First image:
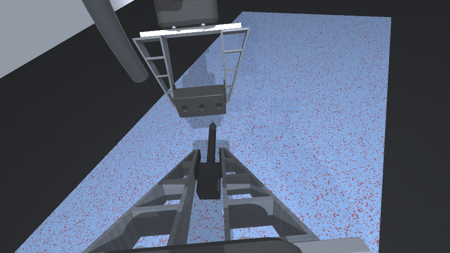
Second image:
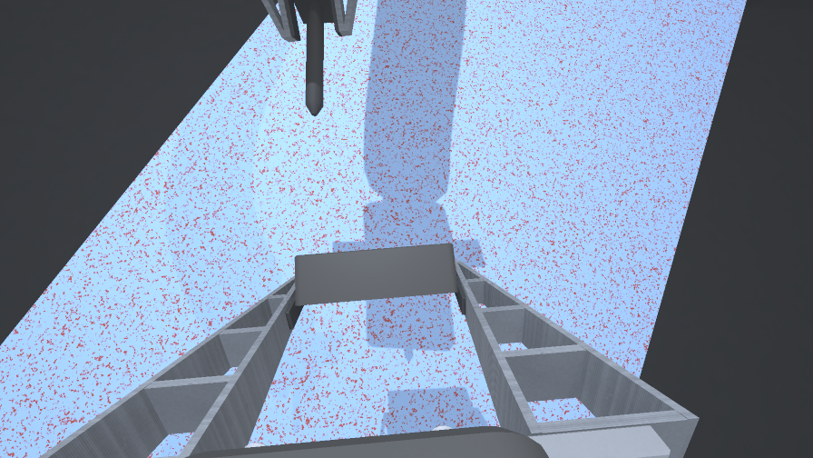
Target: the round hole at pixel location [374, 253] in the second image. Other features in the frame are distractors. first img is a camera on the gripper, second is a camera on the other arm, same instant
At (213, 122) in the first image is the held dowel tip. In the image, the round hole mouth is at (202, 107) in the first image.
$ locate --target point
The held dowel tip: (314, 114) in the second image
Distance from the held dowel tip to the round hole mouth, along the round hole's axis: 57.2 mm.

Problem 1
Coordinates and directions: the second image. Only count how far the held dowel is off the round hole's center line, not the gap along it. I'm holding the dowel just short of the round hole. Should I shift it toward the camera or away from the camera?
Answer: I should shift it away from the camera.
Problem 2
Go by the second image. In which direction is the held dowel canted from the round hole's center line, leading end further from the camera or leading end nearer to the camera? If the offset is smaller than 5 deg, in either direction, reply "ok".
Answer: ok
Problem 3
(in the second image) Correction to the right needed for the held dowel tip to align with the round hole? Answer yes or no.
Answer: yes
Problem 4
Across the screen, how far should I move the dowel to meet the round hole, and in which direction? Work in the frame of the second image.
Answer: 24.0 mm to the right
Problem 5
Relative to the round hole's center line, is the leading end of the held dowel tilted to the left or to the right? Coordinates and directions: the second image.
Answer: left
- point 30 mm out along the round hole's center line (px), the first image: (201, 123)
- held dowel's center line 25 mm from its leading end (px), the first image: (211, 142)
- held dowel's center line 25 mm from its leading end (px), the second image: (314, 60)
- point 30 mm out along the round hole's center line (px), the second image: (371, 195)
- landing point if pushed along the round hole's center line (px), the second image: (318, 249)
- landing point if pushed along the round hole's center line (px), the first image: (212, 88)
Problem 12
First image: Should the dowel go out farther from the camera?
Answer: Yes
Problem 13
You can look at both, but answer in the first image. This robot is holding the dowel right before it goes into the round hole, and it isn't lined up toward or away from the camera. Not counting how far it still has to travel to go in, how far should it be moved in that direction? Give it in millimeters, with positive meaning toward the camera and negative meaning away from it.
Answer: -35.0 mm
